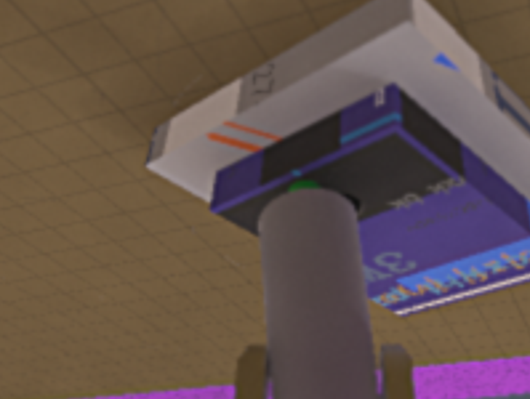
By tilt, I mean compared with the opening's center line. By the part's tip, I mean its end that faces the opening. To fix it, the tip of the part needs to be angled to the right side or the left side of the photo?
It needs to be angled to the right side.
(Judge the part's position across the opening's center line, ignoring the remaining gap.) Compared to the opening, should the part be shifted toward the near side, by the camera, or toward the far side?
Toward the far side, 5.7 mm.
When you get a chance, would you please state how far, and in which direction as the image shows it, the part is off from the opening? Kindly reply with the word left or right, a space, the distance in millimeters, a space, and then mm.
left 5.3 mm
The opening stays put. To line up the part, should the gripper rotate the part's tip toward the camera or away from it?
Rotate the tip 11.6° toward the camera.
